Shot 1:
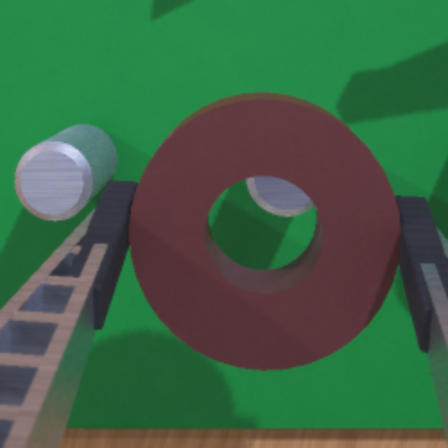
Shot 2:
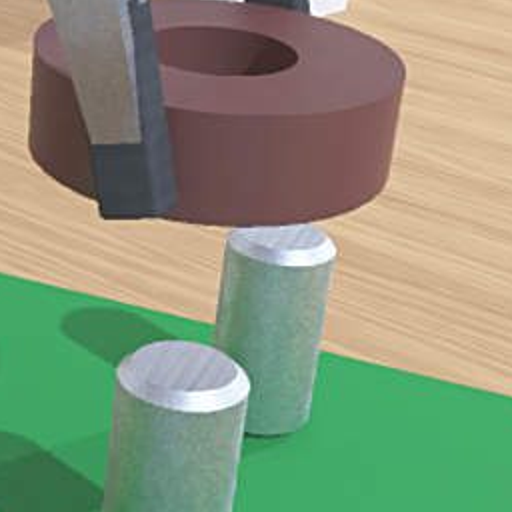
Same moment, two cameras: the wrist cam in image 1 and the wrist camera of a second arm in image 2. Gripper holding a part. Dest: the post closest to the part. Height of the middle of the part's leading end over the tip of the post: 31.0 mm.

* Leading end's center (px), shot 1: [262, 216]
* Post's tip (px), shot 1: [286, 177]
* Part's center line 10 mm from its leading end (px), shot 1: [263, 228]
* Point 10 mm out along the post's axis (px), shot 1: [287, 185]
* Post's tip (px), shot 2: [184, 365]
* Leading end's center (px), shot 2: [206, 153]
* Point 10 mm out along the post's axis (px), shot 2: [192, 304]
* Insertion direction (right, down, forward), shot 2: [-0.07, 0.90, 0.43]
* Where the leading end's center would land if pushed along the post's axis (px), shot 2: [182, 346]
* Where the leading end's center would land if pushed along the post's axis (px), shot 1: [263, 186]

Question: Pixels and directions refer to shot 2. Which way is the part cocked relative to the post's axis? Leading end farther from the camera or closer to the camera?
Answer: Farther

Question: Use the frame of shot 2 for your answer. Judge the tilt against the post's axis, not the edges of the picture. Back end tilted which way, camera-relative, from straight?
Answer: Toward the camera.

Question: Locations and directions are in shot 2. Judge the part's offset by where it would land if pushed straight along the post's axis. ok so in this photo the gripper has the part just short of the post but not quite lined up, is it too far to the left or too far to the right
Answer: too far to the left

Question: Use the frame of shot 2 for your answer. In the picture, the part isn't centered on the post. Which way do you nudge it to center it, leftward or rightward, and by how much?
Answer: Rightward, 1 mm

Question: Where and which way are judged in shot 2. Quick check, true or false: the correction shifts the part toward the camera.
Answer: True

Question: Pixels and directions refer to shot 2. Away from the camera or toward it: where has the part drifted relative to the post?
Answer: Away from it

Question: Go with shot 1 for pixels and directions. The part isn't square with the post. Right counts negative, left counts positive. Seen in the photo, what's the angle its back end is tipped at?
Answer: -2°

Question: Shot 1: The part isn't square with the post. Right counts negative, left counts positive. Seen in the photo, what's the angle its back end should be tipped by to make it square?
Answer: 2°

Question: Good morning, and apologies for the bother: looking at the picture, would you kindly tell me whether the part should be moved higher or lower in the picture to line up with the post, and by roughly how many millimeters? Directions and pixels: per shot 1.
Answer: Higher, by 2 mm

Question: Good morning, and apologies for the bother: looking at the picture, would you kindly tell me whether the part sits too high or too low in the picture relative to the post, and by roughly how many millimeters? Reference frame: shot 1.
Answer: Too low, by 2 mm
